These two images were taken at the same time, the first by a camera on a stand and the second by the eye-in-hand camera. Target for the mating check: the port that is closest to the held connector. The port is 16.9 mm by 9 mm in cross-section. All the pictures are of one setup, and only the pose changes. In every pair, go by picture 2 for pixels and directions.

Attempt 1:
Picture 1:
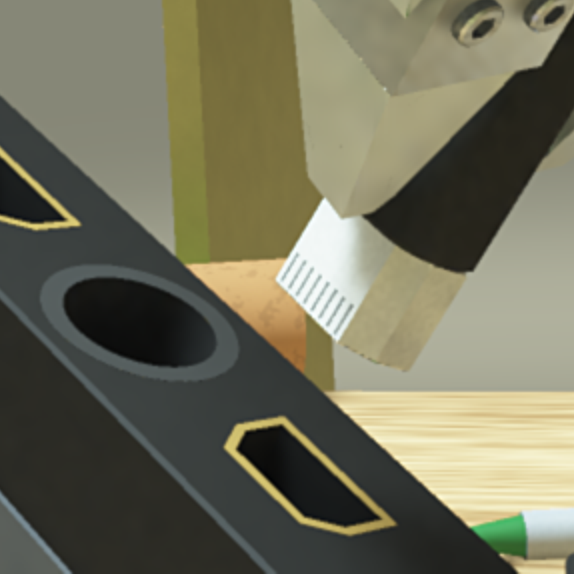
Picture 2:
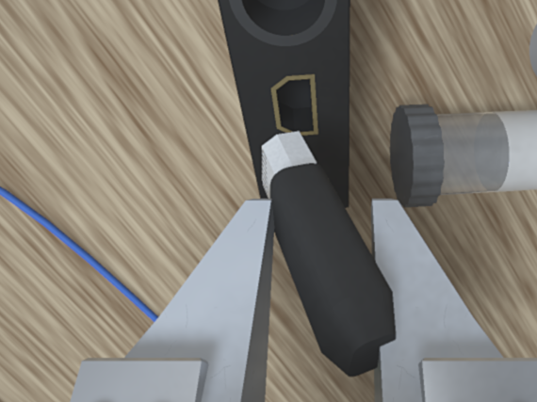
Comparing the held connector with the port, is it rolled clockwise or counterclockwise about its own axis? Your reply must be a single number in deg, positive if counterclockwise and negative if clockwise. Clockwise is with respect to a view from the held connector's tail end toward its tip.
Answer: -8
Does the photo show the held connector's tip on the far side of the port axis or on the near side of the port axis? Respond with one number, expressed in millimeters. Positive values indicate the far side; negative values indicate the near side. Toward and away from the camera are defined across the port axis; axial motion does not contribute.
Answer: 1
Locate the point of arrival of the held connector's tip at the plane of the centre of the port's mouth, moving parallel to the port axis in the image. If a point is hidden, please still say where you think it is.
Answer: (278, 109)

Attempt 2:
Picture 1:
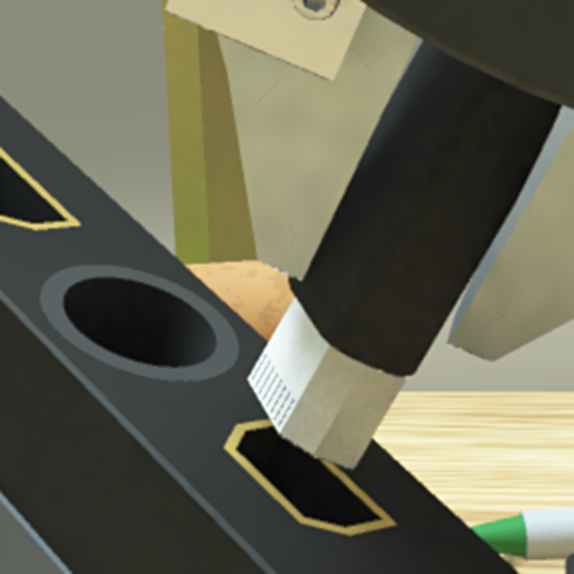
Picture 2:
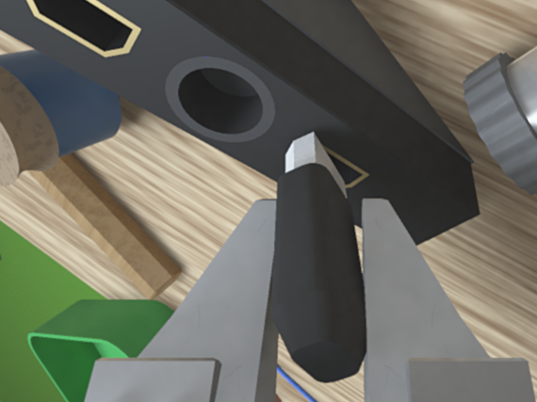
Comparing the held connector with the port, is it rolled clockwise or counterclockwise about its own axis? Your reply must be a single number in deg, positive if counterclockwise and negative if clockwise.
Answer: -25
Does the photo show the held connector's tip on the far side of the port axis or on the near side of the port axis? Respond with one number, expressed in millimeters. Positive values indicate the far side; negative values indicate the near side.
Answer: -4
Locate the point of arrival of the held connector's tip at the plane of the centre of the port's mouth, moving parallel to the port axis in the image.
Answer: (315, 153)

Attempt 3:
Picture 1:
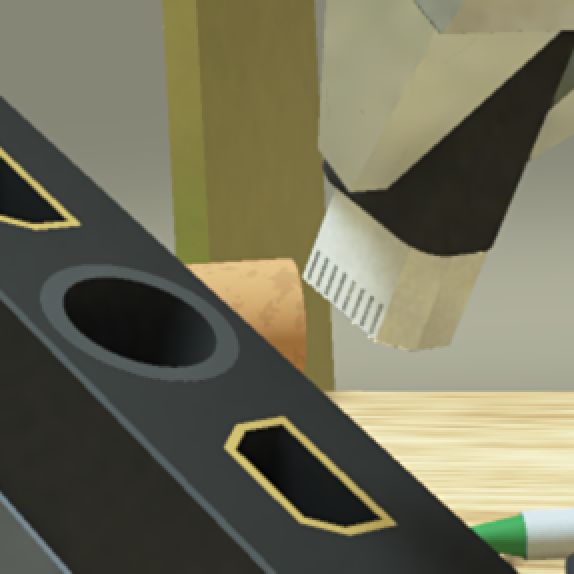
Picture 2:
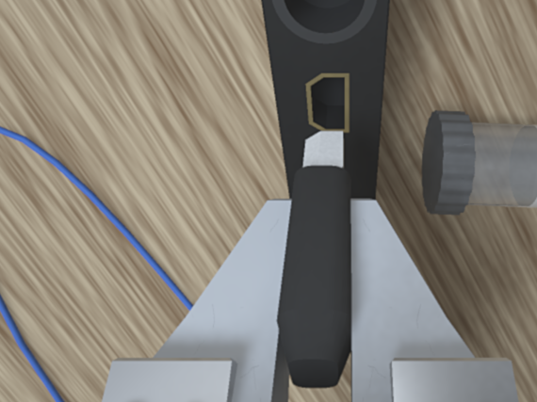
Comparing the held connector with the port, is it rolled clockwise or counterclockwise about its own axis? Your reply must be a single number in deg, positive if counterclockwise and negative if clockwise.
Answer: 0
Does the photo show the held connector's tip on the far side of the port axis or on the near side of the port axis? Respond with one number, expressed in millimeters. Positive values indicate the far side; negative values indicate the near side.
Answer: 0
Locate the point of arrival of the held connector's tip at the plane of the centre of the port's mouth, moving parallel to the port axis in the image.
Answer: (328, 104)

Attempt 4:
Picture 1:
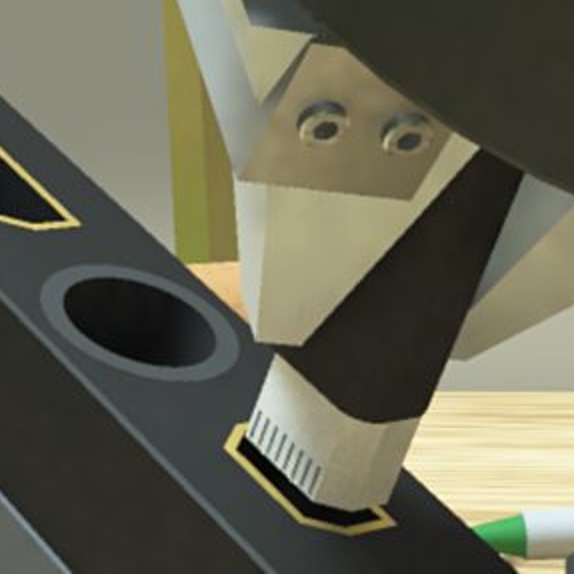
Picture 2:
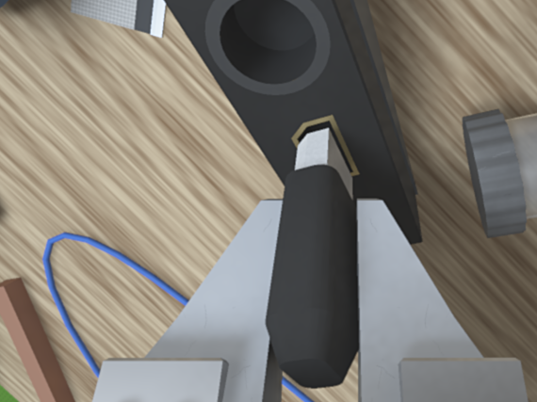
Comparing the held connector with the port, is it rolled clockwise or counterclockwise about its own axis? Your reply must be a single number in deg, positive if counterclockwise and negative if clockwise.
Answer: 0
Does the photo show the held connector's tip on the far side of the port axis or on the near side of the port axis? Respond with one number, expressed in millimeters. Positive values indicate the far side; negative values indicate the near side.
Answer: 0
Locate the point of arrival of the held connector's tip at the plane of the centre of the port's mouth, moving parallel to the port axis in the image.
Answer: (324, 152)
